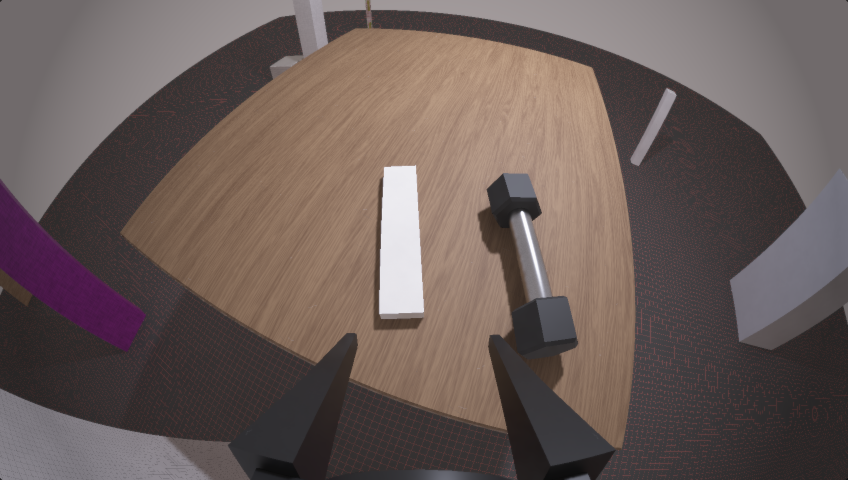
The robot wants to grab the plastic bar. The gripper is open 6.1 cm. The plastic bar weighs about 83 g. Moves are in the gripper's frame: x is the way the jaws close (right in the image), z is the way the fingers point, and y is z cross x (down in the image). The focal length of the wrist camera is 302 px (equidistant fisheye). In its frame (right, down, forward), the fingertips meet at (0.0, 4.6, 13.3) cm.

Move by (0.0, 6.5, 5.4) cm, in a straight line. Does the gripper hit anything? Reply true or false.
false

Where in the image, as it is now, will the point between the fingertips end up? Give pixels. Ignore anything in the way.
(422, 372)

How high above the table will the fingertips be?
3.2 cm

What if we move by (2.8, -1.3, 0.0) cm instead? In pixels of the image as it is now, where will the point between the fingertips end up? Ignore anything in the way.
(487, 316)

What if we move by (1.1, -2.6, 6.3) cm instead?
(441, 248)

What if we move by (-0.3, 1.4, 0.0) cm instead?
(417, 365)

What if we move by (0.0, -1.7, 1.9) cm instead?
(423, 290)
